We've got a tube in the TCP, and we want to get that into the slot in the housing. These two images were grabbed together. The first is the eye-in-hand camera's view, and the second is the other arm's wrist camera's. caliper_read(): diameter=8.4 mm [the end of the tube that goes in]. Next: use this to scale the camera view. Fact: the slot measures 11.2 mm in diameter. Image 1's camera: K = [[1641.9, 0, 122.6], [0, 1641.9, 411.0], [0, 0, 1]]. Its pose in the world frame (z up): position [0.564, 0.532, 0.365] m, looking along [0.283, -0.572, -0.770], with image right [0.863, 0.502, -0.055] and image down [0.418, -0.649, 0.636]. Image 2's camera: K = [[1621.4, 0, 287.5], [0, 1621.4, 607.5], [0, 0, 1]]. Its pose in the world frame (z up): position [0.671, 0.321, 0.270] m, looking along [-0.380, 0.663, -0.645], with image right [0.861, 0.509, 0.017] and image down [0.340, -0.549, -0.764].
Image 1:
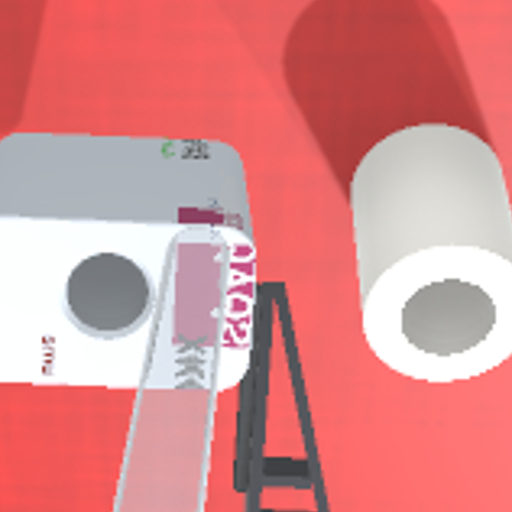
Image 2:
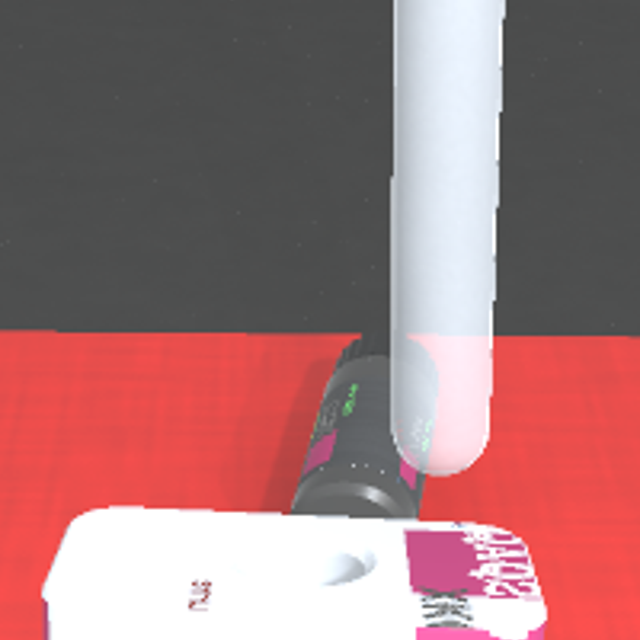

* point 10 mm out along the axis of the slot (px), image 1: (104, 319)
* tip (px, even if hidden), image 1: (199, 247)
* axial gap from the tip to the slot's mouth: 5 mm
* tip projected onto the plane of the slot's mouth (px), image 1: (199, 235)

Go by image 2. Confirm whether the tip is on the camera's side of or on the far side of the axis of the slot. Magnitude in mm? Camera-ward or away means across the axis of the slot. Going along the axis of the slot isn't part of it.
far side, 9 mm

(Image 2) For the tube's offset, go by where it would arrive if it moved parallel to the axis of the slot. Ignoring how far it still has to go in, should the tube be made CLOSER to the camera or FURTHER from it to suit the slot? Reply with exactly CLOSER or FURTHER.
CLOSER
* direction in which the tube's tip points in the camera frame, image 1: [0.10, -0.46, 0.88]
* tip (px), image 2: (439, 470)

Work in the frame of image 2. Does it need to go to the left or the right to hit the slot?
left
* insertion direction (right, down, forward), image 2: [-0.04, 0.91, 0.40]

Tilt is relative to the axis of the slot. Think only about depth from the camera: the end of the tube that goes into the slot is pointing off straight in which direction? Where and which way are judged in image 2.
Away from the camera

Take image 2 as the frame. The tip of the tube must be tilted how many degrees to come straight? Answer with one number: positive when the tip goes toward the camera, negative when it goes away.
+4.8°
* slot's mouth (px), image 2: (300, 556)
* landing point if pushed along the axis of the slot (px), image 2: (435, 526)
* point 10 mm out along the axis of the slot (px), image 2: (305, 443)
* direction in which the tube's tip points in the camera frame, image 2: [0.03, 0.88, 0.47]
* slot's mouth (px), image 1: (107, 294)
